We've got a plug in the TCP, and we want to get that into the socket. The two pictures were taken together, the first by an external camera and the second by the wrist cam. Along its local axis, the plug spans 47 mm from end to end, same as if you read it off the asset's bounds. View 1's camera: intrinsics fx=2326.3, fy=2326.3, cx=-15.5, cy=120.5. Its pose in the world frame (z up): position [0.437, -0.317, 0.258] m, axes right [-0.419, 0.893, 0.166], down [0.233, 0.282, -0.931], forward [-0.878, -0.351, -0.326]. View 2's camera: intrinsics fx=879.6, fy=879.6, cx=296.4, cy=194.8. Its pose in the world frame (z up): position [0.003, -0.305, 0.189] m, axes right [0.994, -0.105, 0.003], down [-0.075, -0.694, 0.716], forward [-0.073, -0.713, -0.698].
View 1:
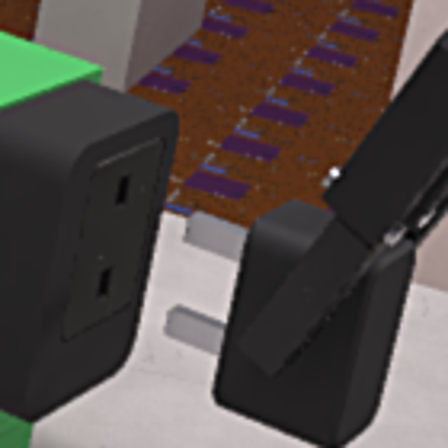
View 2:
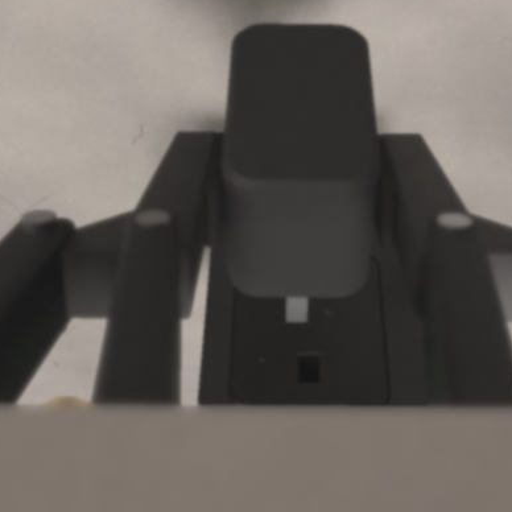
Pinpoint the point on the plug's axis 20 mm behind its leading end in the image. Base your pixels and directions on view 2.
[298, 201]

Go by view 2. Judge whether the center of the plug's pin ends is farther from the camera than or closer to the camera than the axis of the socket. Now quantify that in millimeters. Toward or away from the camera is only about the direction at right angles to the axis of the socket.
3 mm farther

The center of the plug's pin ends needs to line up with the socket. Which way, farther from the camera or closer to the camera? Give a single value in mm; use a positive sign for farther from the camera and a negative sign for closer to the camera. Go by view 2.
-3

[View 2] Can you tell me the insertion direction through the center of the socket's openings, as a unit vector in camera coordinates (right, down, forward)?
[-0.02, 0.70, 0.72]

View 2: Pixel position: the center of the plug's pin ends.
[296, 268]

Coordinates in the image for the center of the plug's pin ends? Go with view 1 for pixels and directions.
[179, 272]

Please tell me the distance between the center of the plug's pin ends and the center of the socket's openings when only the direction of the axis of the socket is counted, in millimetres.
16

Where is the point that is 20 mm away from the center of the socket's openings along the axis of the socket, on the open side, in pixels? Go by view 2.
[311, 266]

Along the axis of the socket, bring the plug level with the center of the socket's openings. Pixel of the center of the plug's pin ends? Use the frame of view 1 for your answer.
[117, 248]

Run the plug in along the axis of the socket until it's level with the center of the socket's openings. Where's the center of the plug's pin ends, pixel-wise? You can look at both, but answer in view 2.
[295, 312]

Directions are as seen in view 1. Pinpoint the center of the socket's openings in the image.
[113, 238]

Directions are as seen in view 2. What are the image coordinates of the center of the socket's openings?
[308, 324]

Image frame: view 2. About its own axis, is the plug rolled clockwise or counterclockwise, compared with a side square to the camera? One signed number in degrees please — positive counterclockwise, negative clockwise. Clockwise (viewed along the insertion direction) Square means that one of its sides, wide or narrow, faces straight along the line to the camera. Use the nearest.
1.3

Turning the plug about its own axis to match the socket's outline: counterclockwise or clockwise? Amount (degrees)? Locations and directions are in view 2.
0.0°

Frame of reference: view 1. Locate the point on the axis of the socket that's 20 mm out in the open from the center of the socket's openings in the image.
[194, 269]
